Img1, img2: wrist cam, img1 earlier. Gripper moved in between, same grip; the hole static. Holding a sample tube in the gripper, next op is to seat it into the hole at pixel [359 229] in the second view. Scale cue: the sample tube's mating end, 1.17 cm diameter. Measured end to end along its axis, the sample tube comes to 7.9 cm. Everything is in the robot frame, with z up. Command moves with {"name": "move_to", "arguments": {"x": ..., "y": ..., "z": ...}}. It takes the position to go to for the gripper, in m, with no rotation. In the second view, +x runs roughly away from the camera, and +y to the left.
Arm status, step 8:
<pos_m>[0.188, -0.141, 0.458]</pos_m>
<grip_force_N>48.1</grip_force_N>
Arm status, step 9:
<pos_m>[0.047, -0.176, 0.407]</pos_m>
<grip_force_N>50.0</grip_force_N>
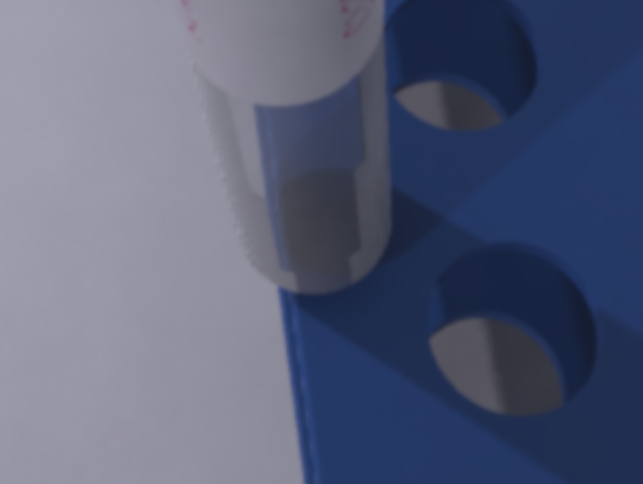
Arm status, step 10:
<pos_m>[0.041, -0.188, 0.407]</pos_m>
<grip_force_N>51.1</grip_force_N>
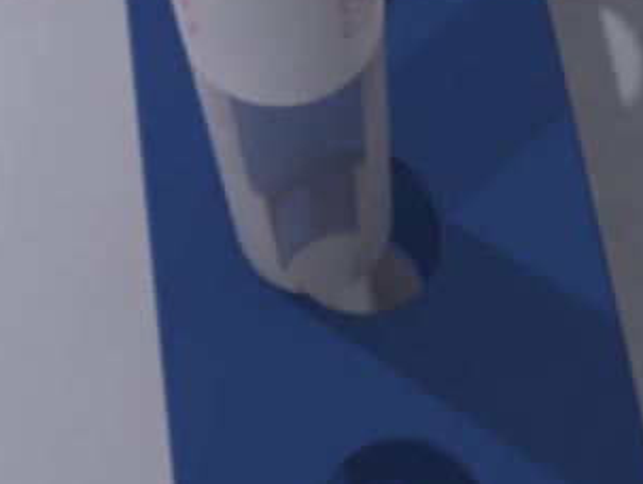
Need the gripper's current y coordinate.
-0.188

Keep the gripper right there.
{"name": "move_to", "arguments": {"x": 0.041, "y": -0.188, "z": 0.407}}

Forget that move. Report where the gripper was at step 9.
[0.047, -0.176, 0.407]
